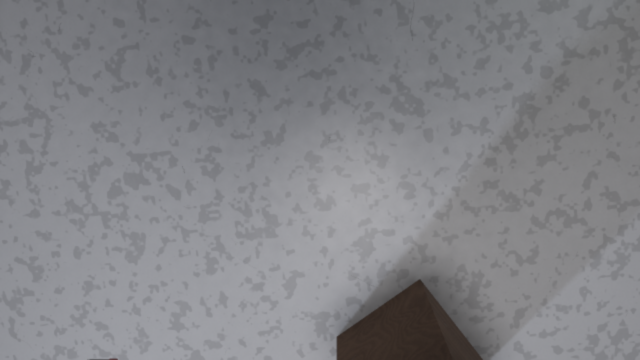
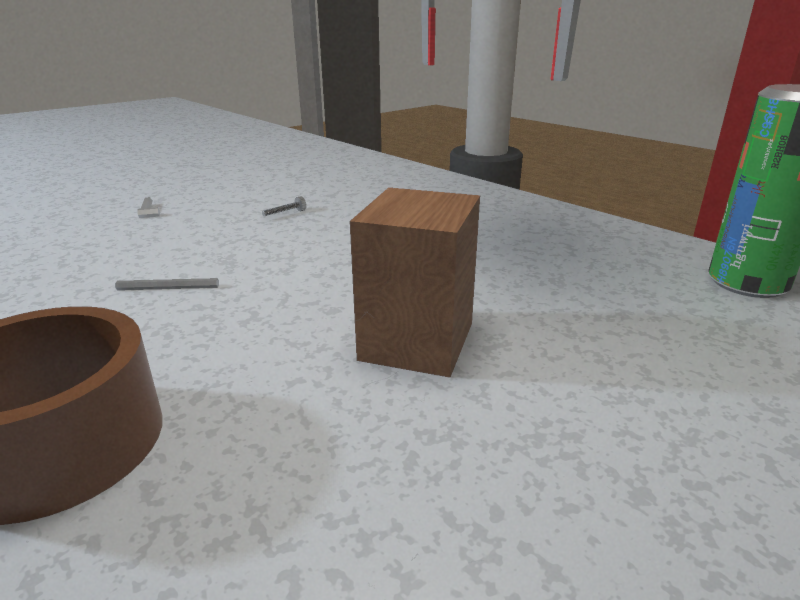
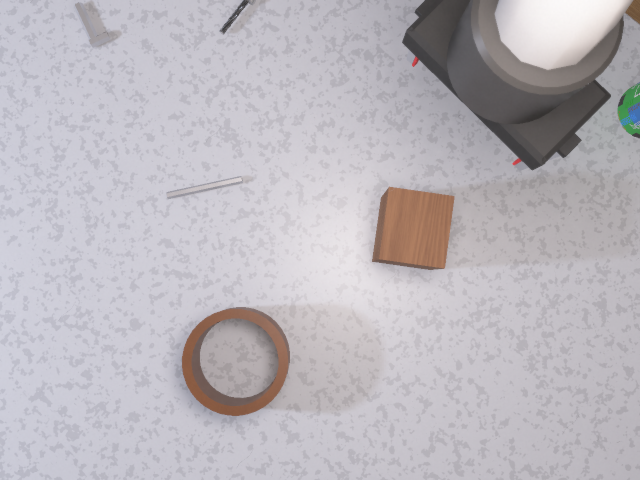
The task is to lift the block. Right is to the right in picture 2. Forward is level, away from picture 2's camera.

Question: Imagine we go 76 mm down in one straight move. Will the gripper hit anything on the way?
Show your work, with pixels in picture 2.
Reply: Path of the gripper's tip: (485, 71) to (478, 193)
Height above the table: 145 mm to 68 mm
Nothing is in the way.
Answer: No
